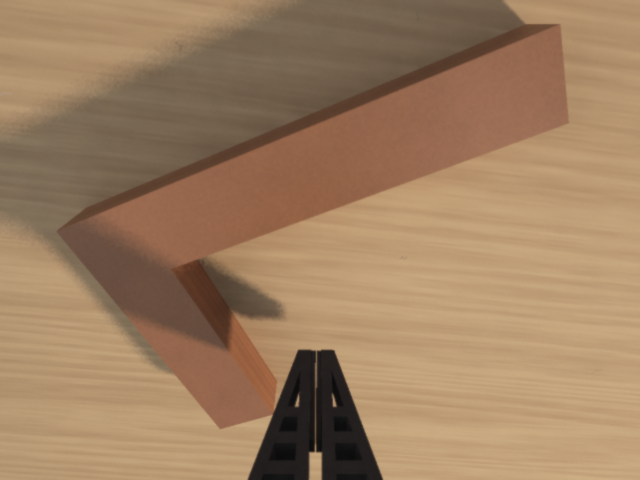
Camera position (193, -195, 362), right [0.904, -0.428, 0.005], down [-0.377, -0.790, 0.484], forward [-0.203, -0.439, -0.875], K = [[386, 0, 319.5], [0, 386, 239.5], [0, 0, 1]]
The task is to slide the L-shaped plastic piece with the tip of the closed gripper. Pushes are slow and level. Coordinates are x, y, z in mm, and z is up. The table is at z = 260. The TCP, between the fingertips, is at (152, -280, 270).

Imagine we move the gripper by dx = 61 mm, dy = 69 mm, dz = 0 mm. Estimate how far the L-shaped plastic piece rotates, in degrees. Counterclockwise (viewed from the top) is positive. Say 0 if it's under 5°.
18
